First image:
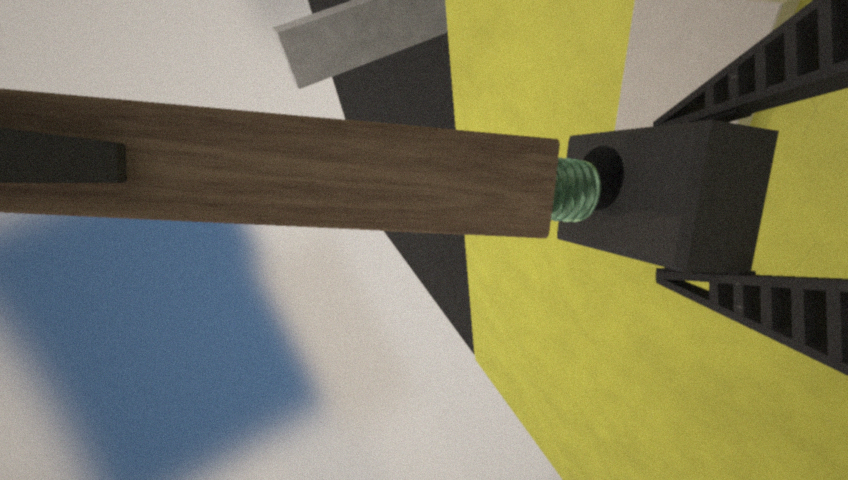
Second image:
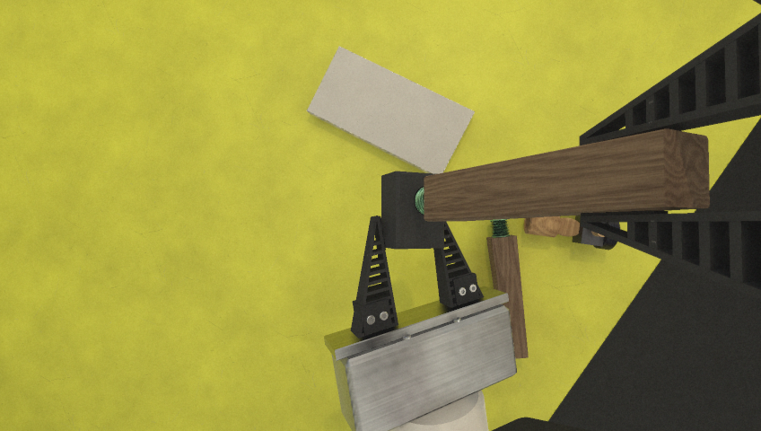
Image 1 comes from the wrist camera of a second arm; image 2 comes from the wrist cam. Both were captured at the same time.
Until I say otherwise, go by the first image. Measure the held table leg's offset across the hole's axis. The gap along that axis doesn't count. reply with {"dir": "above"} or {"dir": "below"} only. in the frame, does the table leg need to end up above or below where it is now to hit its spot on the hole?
{"dir": "above"}
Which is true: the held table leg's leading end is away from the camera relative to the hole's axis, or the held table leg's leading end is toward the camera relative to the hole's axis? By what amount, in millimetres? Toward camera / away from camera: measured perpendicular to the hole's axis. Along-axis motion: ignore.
toward, 1 mm
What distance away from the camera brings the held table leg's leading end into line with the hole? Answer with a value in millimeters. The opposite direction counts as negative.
1
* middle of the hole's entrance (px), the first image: (598, 178)
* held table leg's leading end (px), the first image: (579, 191)
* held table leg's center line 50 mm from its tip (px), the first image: (389, 178)
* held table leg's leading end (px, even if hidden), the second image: (427, 201)
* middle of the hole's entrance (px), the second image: (427, 200)
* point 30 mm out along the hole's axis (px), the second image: (459, 197)
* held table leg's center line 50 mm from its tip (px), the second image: (488, 193)
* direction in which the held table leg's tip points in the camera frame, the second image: [-0.39, 0.02, 0.92]
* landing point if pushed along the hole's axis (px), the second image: (421, 201)
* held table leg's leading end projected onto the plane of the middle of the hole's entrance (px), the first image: (598, 192)
